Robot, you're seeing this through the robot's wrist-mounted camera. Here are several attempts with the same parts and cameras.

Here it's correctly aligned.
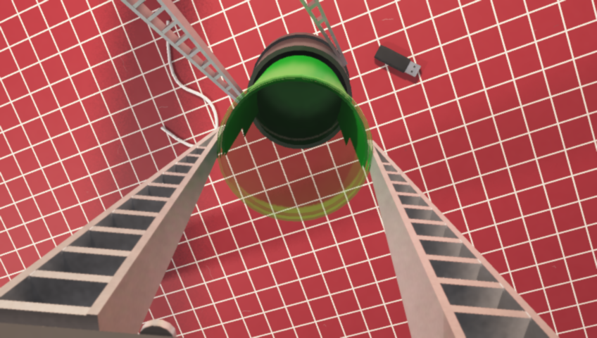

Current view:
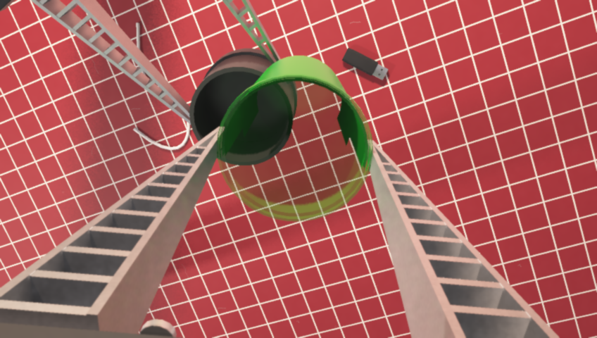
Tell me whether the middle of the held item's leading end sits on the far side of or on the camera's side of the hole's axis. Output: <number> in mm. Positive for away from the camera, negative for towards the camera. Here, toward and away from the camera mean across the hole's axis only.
-18.1
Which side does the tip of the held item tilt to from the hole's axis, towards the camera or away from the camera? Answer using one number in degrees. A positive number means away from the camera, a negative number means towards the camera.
2
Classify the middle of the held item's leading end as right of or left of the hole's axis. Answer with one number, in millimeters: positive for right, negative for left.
27.0
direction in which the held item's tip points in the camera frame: [0.02, -0.40, 0.92]
